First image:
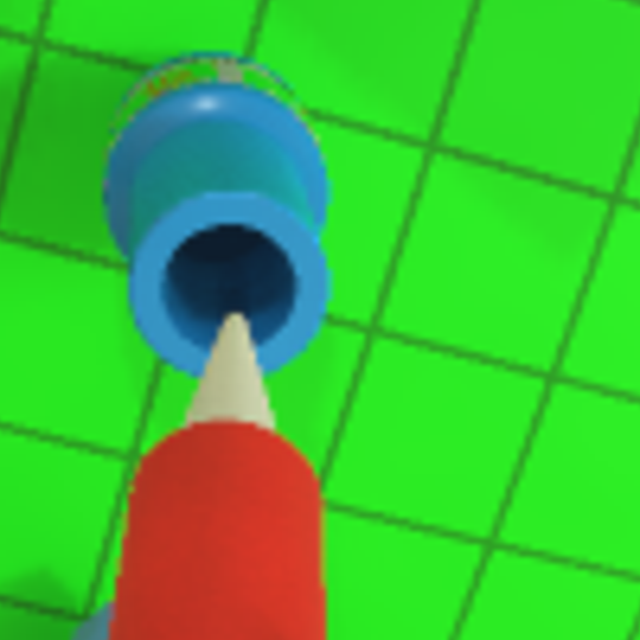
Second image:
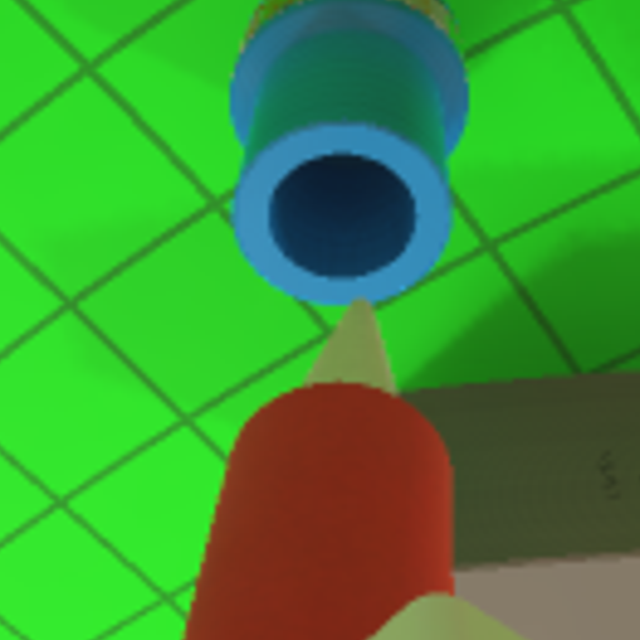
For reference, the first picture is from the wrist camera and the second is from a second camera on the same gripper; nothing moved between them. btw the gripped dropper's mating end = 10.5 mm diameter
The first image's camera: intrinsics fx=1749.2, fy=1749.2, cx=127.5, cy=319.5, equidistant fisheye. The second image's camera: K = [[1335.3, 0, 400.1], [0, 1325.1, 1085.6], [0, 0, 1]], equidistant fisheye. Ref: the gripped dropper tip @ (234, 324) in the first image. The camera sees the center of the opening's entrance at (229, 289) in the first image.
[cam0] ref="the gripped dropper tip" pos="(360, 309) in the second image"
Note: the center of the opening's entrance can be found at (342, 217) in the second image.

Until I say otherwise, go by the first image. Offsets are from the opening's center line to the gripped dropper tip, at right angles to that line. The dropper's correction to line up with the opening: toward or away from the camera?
Away

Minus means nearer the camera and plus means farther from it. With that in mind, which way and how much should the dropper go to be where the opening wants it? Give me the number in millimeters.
+2.4 mm

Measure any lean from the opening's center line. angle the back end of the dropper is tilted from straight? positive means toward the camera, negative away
-5°

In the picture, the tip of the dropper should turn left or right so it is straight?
left
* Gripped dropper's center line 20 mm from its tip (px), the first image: (229, 428)
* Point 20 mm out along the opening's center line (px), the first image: (238, 358)
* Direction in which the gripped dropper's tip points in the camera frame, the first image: [0.08, -0.43, 0.90]
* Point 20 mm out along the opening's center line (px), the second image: (336, 309)
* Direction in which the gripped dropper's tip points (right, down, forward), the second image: [0.02, -0.82, 0.57]
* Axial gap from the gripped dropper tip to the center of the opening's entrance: 17.4 mm
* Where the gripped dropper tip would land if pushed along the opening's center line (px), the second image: (362, 229)
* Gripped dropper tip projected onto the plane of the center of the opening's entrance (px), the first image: (227, 267)
